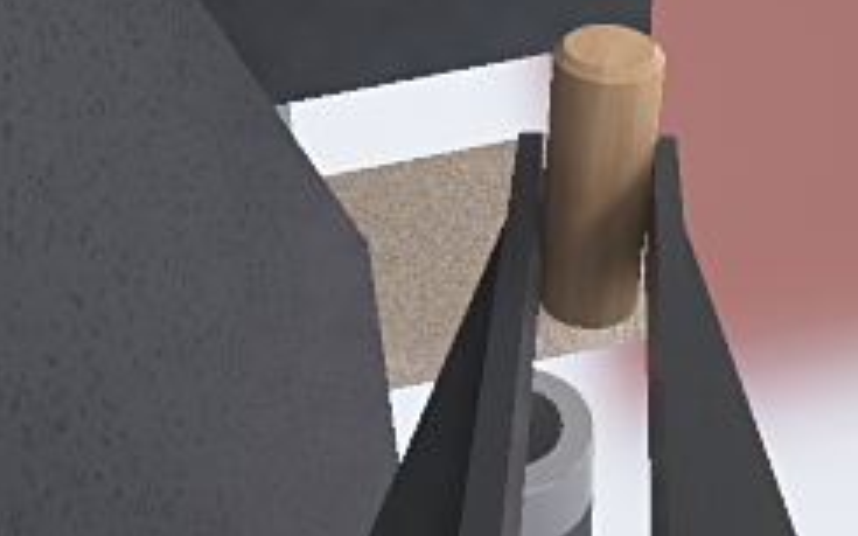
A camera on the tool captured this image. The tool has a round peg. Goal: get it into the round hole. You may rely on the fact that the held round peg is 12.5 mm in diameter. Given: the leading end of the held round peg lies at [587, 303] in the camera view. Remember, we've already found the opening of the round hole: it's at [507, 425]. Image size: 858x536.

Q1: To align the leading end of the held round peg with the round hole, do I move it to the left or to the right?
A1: Left
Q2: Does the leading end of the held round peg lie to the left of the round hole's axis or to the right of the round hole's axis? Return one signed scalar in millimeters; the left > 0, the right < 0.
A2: -10.2
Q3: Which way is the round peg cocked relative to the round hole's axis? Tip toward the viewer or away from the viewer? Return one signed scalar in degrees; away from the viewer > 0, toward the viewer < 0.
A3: -1.0
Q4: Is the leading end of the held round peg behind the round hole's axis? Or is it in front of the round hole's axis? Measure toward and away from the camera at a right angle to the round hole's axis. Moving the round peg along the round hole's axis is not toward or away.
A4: In front
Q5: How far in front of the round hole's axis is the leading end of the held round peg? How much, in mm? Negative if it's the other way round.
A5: 1.5
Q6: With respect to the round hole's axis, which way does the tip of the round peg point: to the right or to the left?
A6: Left
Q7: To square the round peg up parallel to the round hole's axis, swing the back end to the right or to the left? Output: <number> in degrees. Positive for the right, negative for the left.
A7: -2.7
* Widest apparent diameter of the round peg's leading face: 80 px
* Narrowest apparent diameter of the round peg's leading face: 52 px
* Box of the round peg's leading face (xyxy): [547, 278, 626, 330]
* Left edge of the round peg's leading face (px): [547, 301]
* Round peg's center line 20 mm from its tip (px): [598, 171]
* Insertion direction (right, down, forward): [-0.02, 0.84, 0.54]
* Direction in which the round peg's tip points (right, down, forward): [-0.07, 0.85, 0.53]
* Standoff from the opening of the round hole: 23.1 mm
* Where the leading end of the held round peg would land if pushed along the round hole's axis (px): [583, 433]
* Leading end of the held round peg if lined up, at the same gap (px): [505, 295]
